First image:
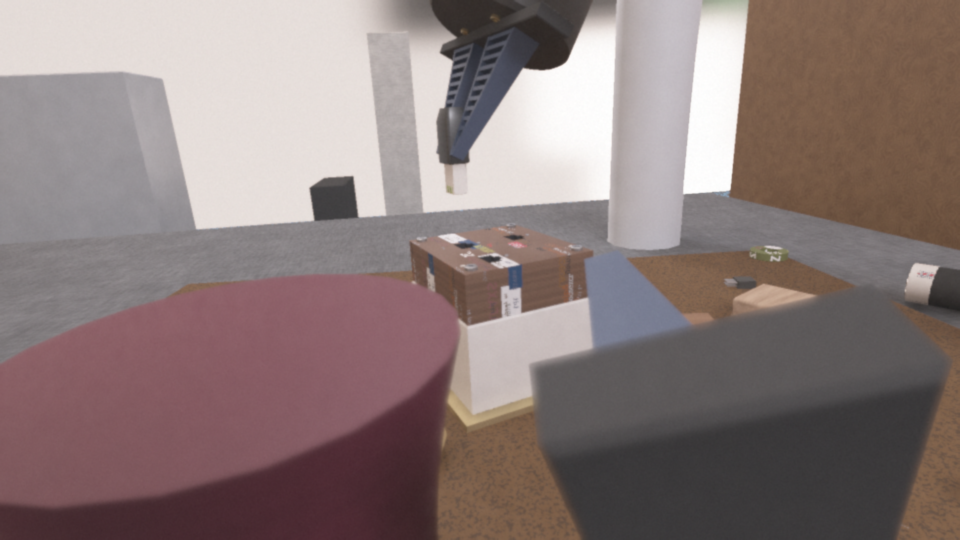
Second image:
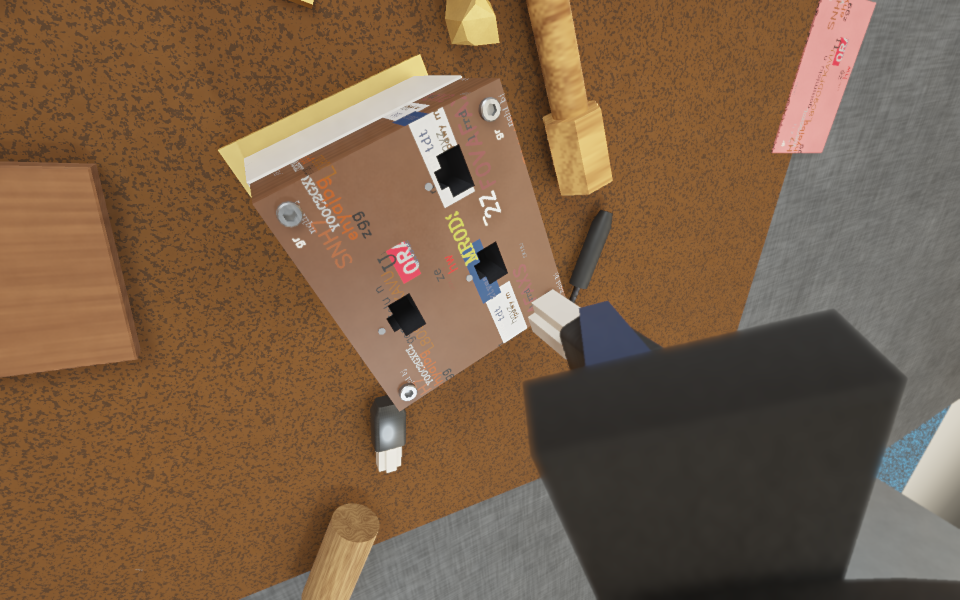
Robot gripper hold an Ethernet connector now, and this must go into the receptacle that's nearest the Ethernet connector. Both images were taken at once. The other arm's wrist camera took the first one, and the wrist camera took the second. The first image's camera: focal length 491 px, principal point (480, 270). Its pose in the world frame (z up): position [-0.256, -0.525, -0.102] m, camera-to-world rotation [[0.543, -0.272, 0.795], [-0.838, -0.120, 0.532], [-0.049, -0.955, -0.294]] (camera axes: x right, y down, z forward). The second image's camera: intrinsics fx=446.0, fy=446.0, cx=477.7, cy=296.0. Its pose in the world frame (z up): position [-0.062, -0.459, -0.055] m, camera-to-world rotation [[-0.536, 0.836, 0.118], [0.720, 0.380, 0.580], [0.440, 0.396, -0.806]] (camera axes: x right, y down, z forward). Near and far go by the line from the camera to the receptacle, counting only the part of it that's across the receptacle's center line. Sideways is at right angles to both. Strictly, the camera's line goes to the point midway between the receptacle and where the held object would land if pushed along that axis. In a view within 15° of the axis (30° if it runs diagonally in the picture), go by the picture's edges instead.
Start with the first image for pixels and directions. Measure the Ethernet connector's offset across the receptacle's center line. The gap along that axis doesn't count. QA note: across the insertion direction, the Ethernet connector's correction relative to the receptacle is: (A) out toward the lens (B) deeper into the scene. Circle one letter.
A
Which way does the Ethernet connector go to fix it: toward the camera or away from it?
Toward the camera, 4.5 mm.
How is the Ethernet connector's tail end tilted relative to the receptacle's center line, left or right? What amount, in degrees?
0.0°
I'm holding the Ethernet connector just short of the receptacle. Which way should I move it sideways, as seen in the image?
Right.
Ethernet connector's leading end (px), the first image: (456, 193)
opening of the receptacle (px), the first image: (463, 245)
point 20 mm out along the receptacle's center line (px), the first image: (461, 207)
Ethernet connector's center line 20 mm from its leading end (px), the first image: (453, 152)
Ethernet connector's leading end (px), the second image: (547, 312)
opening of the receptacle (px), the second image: (492, 263)
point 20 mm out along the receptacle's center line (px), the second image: (528, 288)
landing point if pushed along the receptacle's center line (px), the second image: (498, 276)
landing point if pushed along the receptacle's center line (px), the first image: (459, 243)
